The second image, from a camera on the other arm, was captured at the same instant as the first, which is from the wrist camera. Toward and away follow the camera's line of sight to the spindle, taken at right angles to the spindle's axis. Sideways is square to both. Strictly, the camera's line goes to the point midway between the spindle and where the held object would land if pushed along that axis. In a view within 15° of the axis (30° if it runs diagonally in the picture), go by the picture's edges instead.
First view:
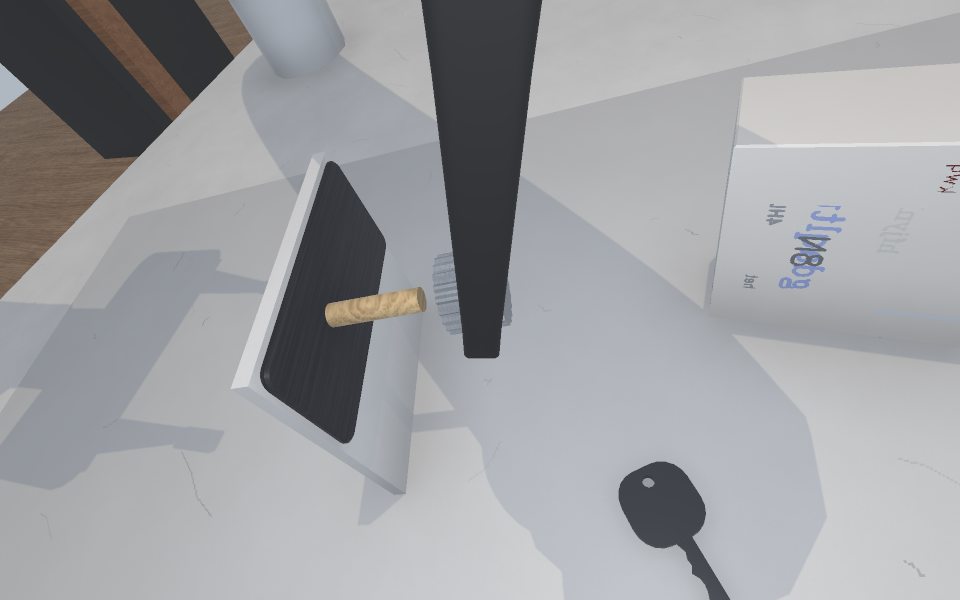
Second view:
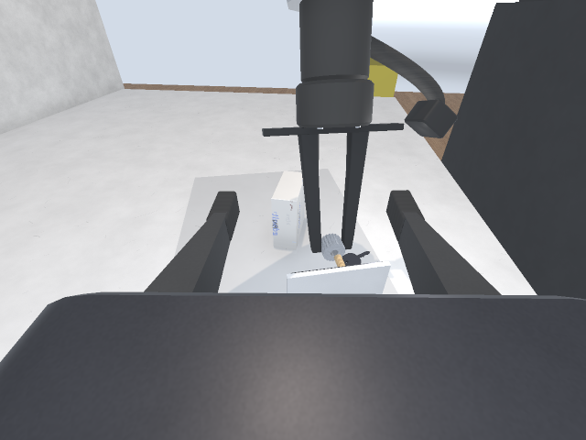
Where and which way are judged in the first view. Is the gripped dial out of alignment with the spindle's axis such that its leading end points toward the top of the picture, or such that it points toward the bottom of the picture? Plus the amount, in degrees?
0°
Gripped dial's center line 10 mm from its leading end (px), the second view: (331, 246)
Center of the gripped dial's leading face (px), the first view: (446, 294)
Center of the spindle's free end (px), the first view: (421, 299)
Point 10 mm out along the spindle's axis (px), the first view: (453, 293)
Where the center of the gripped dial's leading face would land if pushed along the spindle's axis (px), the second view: (336, 257)

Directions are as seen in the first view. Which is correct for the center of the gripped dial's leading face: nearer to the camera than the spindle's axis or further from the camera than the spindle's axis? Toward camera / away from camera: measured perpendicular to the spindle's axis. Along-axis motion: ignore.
Further
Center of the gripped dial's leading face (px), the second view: (334, 252)
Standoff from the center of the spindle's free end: 7.5 mm
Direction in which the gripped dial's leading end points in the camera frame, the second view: [0.18, 0.59, -0.79]
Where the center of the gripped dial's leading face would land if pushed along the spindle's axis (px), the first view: (423, 298)
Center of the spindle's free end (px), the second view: (337, 257)
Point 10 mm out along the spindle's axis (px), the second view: (334, 250)
